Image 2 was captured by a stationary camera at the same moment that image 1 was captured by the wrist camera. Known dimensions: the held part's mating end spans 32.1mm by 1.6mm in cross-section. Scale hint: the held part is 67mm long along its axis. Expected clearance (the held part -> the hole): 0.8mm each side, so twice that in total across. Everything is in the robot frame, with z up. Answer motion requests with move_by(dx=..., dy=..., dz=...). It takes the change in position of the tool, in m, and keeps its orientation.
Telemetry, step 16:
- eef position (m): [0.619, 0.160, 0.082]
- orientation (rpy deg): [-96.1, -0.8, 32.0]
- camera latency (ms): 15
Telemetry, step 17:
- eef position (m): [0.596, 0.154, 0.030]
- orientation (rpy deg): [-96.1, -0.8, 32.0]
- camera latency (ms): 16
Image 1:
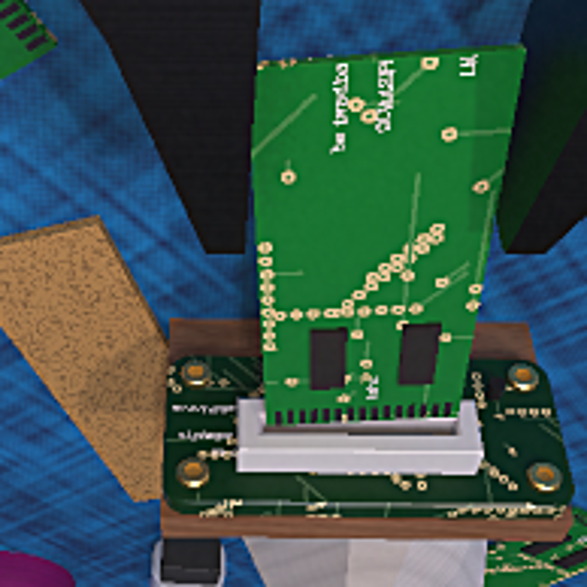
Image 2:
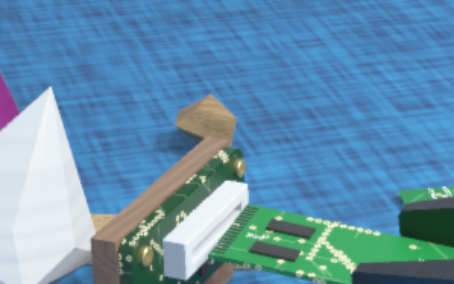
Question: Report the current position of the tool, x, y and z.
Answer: [0.596, 0.154, 0.030]
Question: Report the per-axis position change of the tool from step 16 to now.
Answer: [-0.023, -0.006, -0.052]
